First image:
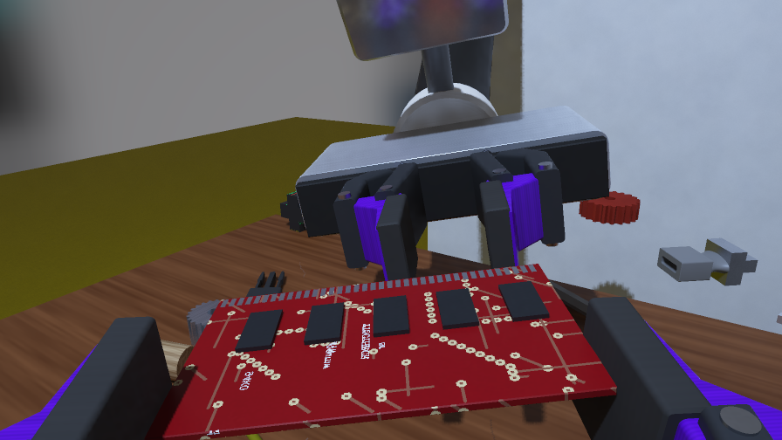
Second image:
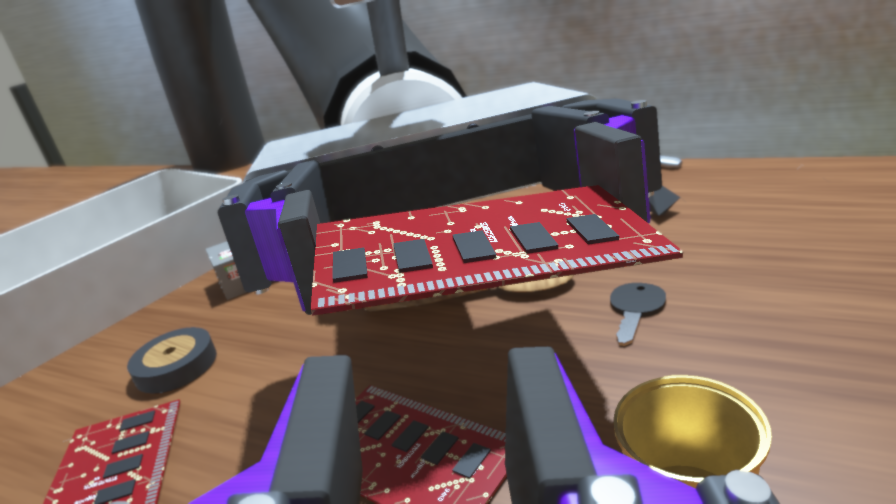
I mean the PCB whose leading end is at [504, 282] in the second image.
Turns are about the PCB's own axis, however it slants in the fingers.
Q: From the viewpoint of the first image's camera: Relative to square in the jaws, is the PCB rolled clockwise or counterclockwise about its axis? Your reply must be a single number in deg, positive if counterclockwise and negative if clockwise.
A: 6
